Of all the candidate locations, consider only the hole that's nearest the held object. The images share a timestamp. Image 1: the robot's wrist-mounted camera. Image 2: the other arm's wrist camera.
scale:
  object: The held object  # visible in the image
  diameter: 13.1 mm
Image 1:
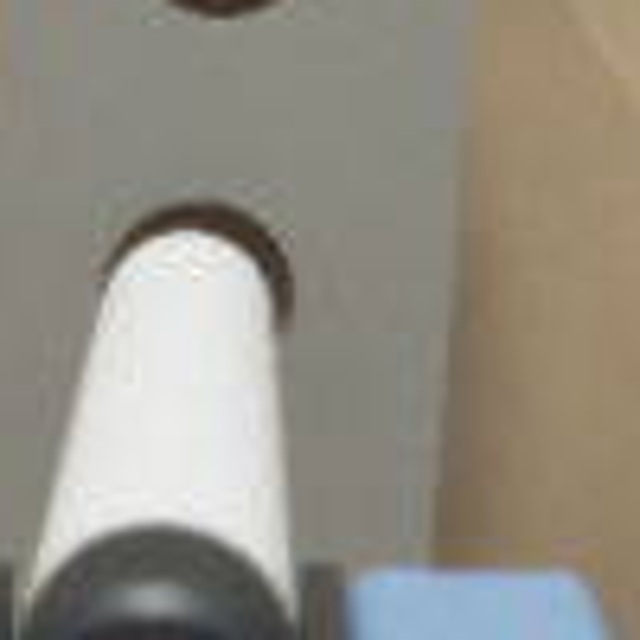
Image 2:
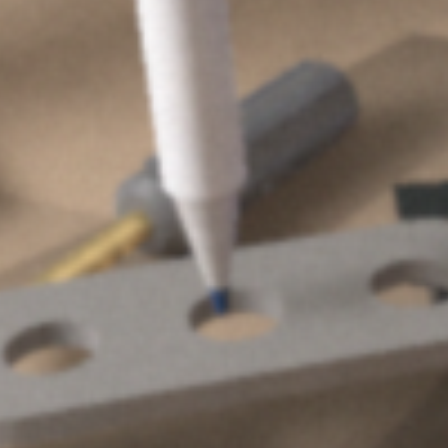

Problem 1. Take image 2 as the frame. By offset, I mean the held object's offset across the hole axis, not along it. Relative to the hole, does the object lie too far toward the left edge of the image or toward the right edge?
It lies too far toward the left edge.
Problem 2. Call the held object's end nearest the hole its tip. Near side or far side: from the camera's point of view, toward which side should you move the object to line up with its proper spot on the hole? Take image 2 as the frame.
Far side
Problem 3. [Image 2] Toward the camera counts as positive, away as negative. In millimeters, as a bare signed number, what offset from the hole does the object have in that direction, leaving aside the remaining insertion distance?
1.1
